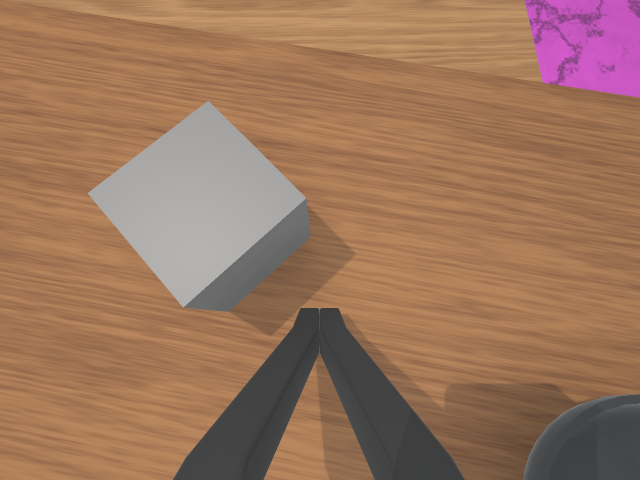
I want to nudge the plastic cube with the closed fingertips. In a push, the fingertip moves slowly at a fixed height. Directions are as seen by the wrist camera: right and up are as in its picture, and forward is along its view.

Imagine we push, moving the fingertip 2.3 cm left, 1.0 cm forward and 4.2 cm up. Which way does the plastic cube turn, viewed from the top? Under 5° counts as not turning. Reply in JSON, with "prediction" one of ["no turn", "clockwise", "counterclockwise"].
{"prediction": "counterclockwise"}
